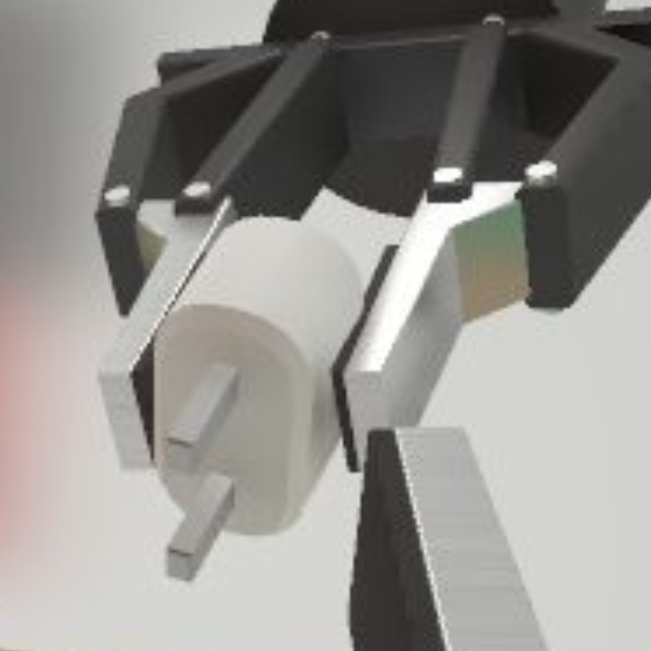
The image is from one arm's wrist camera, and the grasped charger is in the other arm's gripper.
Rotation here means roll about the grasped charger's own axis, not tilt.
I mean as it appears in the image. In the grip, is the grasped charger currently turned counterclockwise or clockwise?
clockwise

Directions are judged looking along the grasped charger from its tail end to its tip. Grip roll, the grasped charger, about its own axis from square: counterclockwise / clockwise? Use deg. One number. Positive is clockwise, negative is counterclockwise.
-14

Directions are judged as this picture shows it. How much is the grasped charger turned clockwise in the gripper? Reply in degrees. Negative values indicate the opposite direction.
14
